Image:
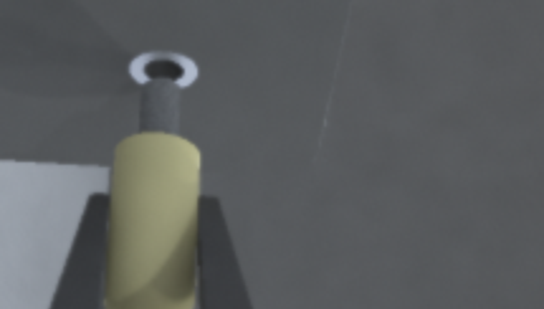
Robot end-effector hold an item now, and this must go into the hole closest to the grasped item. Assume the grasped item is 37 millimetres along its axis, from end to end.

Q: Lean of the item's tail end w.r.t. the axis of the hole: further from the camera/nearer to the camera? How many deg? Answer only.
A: 0°

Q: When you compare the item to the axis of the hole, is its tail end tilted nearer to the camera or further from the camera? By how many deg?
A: 0°

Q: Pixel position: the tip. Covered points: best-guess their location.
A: [161, 84]

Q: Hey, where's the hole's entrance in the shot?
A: [163, 70]

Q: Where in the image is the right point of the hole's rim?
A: [184, 72]

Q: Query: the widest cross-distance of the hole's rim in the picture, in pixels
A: 42 px

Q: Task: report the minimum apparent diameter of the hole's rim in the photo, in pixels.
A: 23 px

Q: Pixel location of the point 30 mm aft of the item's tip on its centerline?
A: [148, 296]

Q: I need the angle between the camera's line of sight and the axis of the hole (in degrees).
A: 56°

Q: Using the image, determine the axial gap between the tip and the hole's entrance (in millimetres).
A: 2 mm

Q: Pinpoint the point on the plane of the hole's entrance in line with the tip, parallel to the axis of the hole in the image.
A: [162, 70]

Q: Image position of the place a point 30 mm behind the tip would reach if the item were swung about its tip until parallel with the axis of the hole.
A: [148, 296]

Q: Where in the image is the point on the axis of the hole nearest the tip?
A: [162, 84]
